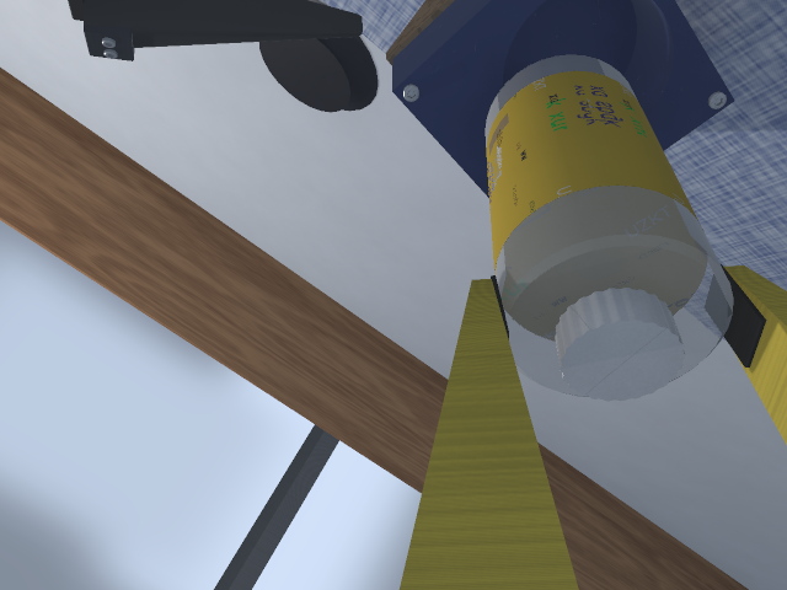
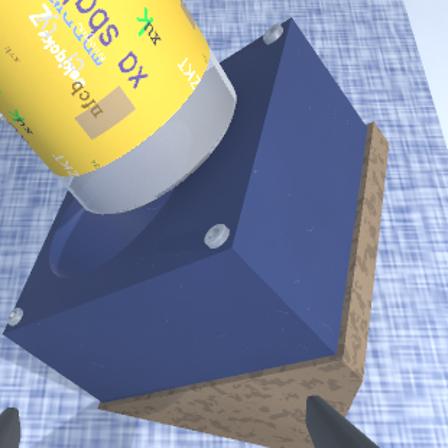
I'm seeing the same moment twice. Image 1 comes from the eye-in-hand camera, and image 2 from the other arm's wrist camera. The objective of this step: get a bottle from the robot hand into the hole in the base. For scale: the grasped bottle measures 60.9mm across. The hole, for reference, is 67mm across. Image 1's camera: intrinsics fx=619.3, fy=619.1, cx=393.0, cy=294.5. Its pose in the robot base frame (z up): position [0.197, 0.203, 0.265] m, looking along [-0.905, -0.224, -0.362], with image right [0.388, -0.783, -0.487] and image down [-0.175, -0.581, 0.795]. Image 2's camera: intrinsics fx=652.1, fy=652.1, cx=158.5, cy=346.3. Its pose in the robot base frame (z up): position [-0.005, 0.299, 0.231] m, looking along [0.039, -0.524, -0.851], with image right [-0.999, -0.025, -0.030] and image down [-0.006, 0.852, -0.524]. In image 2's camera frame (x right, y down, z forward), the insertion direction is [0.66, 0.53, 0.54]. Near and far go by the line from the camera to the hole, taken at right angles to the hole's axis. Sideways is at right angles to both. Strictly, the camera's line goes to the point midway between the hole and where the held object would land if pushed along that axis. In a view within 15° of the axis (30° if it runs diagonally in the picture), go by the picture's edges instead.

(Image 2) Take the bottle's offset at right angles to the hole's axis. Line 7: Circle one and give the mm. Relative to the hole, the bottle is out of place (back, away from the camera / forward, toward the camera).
Forward, toward the camera, 6.9 mm
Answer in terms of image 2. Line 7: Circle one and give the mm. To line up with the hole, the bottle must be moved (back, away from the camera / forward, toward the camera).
Back, away from the camera, 6.9 mm
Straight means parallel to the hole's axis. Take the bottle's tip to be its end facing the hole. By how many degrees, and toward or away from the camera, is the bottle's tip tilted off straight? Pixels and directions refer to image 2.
4 degrees, away from the camera.
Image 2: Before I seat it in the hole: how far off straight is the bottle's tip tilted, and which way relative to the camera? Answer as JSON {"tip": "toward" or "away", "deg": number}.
{"tip": "away", "deg": 4}
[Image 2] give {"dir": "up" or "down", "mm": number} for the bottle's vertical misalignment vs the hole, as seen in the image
{"dir": "up", "mm": 21.0}
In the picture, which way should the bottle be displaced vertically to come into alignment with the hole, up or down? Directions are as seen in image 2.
Down
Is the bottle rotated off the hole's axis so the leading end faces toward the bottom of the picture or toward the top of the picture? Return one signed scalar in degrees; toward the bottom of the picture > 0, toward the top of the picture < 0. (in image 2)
7
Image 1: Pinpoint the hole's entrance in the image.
(586, 73)
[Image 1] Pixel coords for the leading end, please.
(559, 126)
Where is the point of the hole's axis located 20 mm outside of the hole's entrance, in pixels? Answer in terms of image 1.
(600, 89)
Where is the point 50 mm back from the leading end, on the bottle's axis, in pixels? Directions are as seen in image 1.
(576, 191)
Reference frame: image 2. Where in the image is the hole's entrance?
(115, 198)
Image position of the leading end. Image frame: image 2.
(156, 148)
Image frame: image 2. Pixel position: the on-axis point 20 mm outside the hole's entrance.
(73, 158)
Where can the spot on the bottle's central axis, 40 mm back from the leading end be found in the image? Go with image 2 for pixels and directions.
(80, 44)
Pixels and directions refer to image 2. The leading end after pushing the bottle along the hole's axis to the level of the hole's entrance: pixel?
(164, 157)
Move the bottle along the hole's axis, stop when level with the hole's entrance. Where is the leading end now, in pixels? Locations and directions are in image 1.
(557, 123)
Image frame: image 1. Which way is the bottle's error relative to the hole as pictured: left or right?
Left
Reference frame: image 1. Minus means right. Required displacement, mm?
-8.7 mm
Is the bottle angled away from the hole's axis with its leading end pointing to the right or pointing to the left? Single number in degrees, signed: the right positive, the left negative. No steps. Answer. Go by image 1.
4
